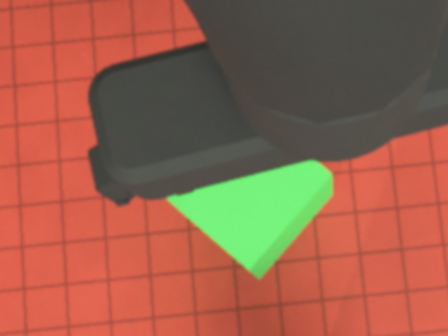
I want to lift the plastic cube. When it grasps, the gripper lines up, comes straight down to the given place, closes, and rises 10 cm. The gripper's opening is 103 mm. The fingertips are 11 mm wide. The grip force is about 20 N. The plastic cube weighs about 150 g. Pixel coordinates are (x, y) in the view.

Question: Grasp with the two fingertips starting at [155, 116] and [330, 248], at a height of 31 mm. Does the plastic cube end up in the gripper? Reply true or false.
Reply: true
